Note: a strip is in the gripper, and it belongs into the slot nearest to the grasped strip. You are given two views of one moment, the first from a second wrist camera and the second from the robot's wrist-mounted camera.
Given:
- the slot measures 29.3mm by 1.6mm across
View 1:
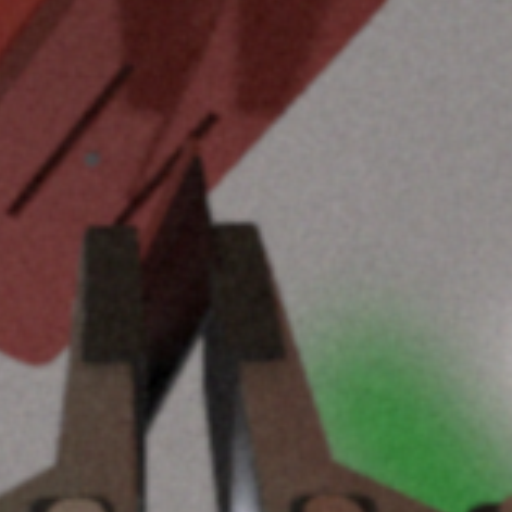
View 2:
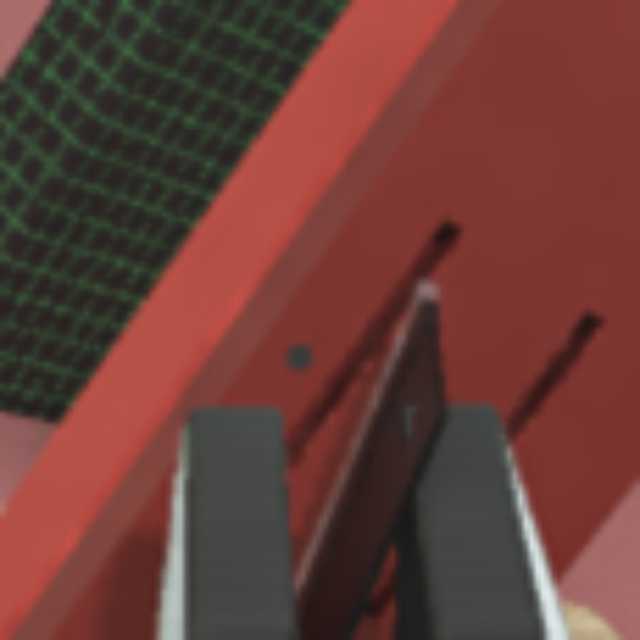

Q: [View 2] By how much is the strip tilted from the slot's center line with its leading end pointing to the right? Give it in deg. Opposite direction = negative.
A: 5.6
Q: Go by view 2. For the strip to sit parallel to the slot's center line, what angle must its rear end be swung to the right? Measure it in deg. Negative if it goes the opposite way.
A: 5.6
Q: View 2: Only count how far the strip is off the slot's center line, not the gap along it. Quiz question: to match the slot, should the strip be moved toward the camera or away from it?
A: Toward it
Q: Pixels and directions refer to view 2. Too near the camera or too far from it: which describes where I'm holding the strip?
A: Too far from it.
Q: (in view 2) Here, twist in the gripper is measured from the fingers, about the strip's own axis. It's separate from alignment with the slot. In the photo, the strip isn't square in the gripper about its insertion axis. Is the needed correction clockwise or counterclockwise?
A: Counterclockwise
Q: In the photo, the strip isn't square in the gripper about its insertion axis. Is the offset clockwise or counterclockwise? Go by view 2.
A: Clockwise
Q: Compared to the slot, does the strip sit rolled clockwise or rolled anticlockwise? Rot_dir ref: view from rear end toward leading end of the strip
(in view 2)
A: Anticlockwise
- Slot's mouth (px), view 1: [149, 189]
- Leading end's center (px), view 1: [150, 226]
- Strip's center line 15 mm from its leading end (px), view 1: [162, 306]
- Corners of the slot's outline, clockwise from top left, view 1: [210, 112], [220, 118], [94, 259], [85, 254]
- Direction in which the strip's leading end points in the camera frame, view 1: [-0.02, -0.63, 0.78]
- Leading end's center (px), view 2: [352, 462]
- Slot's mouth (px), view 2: [341, 383]
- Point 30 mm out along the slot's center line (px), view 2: [388, 533]
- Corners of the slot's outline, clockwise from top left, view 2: [447, 220], [464, 231], [241, 538], [224, 527]
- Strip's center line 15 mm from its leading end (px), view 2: [353, 544]
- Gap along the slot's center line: 11 mm
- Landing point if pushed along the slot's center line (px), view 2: [338, 413]
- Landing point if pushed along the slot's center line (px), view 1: [151, 175]
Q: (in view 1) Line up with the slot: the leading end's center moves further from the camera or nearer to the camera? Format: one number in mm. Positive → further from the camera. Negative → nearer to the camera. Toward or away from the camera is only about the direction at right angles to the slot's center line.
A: 2
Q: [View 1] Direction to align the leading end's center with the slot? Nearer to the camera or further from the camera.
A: Further
